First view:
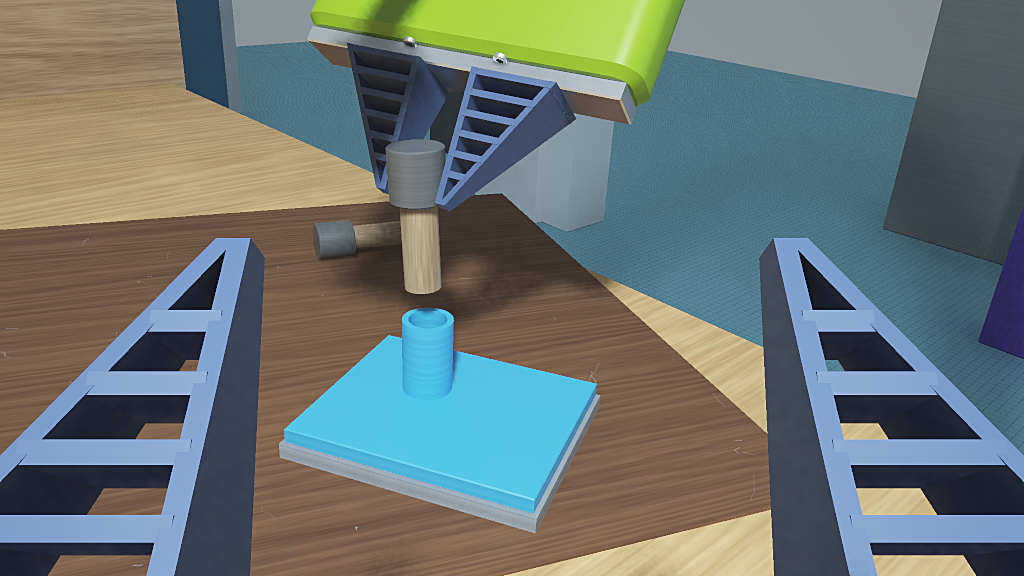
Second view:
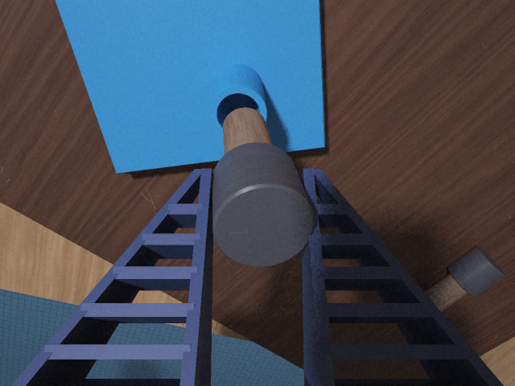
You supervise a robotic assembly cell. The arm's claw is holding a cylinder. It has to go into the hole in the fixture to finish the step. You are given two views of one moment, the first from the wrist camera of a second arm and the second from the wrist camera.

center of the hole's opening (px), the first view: [427, 319]
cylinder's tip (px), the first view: [423, 286]
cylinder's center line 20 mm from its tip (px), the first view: [420, 231]
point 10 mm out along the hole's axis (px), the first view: [428, 293]
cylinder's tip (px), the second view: [244, 128]
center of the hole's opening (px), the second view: [238, 114]
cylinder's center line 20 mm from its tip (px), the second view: [250, 159]
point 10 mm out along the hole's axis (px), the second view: [238, 126]
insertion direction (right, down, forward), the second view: [-0.03, -0.52, 0.85]
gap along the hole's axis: 0.0121 m
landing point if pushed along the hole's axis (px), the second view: [244, 113]
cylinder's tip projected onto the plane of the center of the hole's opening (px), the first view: [423, 318]
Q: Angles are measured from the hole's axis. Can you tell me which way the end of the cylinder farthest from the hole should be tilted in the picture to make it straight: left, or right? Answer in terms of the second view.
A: Left
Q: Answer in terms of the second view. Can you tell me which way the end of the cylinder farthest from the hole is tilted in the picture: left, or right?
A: Right
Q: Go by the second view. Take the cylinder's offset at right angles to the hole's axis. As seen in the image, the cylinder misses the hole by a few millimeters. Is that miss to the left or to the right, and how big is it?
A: To the right, 1.9 mm
